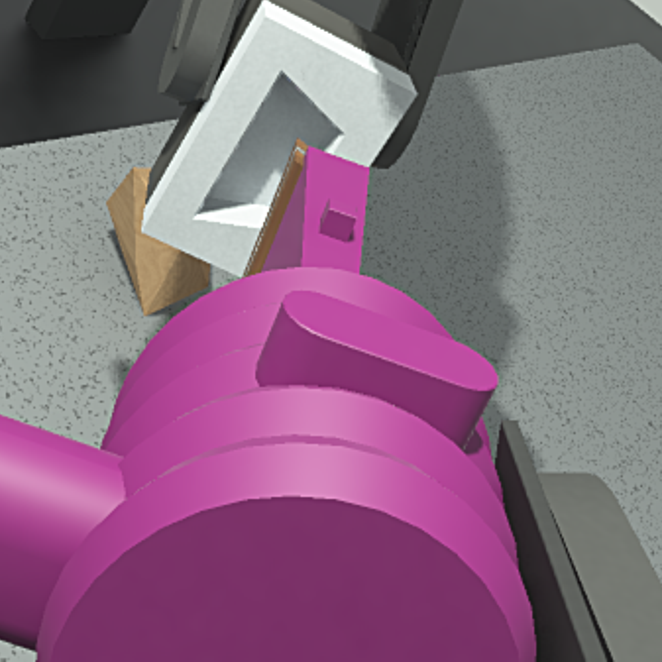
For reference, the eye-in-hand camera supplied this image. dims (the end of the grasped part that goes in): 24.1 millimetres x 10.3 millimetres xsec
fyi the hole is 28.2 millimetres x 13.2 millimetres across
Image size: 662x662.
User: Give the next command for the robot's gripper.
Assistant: Tilt the grasped part's back end 4 deg right and 7 deg away from the camera, pivoting on its tip. Turn it 9 deg clockwise, as seen from its back end. Shift the grasped part 3 mm left and 5 mm away from the camera. Then slide it straight in.
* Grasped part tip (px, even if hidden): (301, 227)
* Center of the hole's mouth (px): (274, 165)
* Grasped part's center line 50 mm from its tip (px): (290, 440)
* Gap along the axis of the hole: 29 mm
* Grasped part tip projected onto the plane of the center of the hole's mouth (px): (289, 137)
